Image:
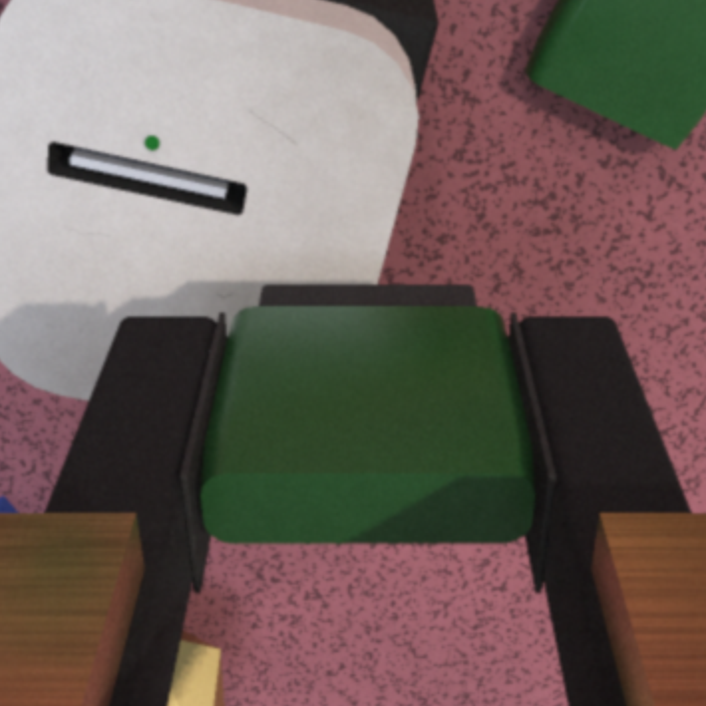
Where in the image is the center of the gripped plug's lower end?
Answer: (367, 299)

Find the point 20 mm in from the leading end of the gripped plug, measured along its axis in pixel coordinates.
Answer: (367, 391)

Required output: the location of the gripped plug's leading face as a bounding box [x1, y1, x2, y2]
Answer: [261, 283, 474, 314]

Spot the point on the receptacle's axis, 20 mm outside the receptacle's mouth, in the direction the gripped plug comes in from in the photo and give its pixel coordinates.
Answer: (116, 246)

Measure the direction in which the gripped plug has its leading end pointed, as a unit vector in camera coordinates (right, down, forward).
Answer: [0.00, -0.54, 0.84]

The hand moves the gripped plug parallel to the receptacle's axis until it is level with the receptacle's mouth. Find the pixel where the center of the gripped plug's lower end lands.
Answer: (367, 234)

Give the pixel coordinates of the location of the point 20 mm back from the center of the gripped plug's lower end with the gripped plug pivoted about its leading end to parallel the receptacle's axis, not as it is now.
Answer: (367, 391)

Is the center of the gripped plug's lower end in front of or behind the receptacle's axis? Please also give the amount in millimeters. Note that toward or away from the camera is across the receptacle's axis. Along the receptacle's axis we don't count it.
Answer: 0.6 mm behind

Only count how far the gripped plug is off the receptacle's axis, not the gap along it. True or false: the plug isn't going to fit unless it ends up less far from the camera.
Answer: True

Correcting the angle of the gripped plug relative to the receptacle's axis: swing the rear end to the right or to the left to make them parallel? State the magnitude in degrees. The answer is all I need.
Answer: 0°

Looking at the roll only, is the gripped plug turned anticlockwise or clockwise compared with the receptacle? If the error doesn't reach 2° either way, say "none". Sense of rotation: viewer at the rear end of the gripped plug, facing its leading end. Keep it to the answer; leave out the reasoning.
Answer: Anticlockwise
